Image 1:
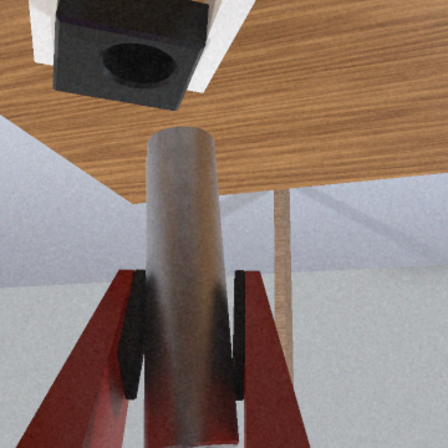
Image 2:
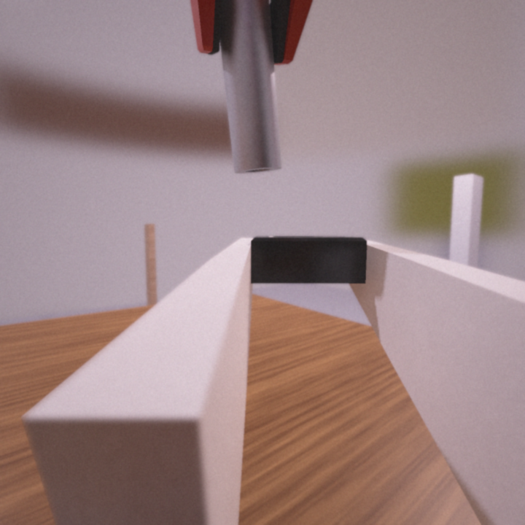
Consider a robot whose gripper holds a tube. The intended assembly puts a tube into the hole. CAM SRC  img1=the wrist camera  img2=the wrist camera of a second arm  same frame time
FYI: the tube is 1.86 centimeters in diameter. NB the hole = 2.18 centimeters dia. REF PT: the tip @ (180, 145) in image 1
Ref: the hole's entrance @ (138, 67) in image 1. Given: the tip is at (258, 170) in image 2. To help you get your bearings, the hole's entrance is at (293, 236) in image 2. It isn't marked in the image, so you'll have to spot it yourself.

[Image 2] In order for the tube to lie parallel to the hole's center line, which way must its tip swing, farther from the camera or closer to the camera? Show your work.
If it were straight, the tube would be seen about 102° from end-on
It's seen about 95° from end-on
Its rear end leans 102 - 95 = 7° closer to the camera, so its tip points farther from the camera
=> closer

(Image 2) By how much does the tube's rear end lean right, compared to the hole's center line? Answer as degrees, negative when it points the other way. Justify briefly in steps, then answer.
Tip at (258, 170)
50 mm back along its center line: (244, 22)
If it were straight, that would be at (257, 32)
The difference has a component of 12.1 px left
At about 2.76 px/mm, that's 12.1 / 2.76 = 4.4 mm
Its rear end leans asin(4.4 / 50) = 5° that way, so its tip points right
=> -5

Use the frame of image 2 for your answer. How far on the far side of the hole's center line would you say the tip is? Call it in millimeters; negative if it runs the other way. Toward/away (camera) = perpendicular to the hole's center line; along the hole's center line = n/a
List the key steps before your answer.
Image 2: tip at (258, 170), hole at (293, 236)
Image 1: tip at (180, 145), hole at (138, 67)
Let g be the gap along the axis, d the offset away from image 2's camera, and s the offset to the right in image 2
s ≈ -14.2 mm
In image 2 it looks 25.6 mm out along the axis: 1.0 g + 0.01 d = 25.6
In image 1 it looks 19.4 mm out along the axis: 0.83 g + 0.55 d - 0.06 s = 19.4
Solving: g = 25.6 mm, d = -5.0 mm
=> -5.0
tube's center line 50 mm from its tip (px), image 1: (188, 341)
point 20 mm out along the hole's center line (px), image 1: (129, 125)
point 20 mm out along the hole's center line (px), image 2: (293, 187)
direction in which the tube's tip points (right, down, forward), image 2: [0.09, 0.97, 0.22]
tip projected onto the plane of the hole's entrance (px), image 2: (258, 236)
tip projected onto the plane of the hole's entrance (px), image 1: (188, 68)

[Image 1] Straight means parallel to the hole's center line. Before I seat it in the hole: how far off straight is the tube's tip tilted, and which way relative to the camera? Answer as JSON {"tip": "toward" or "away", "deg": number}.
{"tip": "away", "deg": 6}

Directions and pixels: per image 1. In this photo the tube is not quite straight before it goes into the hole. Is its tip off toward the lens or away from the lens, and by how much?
Away from the lens, 6°

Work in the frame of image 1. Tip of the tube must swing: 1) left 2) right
2
